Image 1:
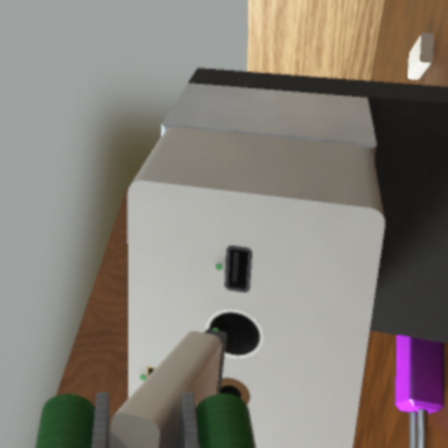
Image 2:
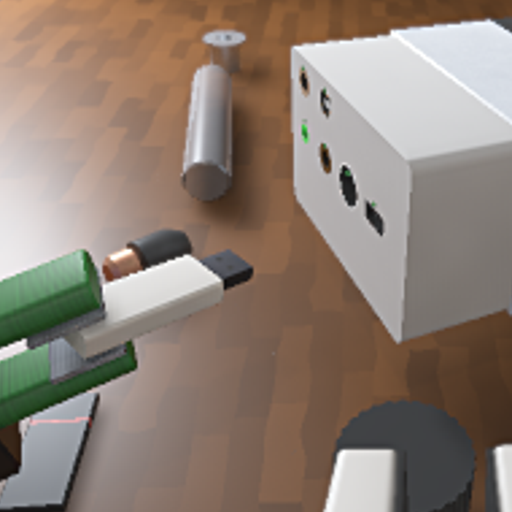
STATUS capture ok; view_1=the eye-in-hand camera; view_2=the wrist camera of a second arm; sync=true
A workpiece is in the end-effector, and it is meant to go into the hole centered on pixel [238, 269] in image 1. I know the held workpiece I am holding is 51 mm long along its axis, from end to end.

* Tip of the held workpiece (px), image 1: [214, 358]
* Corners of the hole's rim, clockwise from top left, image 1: [230, 248], [248, 250], [246, 289], [227, 287]
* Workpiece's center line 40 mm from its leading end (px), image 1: [155, 444]
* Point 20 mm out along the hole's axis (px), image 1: [228, 312]
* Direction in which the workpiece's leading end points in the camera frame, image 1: [0.33, 0.03, 0.94]
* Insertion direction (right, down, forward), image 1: [0.25, -0.32, 0.91]
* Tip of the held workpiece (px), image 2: [240, 263]
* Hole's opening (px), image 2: [374, 218]
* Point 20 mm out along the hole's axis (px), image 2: [316, 230]
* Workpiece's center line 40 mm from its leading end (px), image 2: [111, 314]
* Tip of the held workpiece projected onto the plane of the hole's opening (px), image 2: [383, 230]
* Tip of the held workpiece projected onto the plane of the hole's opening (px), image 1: [239, 245]

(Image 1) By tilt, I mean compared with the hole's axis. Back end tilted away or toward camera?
toward

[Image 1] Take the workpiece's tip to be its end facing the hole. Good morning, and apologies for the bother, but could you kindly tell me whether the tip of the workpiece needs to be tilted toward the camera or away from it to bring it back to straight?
Toward

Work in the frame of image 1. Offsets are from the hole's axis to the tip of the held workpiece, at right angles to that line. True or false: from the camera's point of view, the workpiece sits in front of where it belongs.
True

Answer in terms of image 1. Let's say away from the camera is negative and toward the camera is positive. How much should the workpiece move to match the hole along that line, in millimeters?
-7.7 mm

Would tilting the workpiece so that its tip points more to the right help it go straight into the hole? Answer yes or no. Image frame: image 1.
no

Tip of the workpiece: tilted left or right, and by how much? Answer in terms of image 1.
Right by 8°

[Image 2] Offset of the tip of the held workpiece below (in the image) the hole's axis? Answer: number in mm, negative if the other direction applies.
4.6

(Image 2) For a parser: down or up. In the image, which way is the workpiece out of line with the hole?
down

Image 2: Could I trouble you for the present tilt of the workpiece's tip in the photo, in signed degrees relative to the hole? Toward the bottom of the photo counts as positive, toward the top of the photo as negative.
-7°

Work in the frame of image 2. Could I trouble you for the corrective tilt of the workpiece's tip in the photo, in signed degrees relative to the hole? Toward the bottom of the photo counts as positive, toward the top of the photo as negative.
+7°
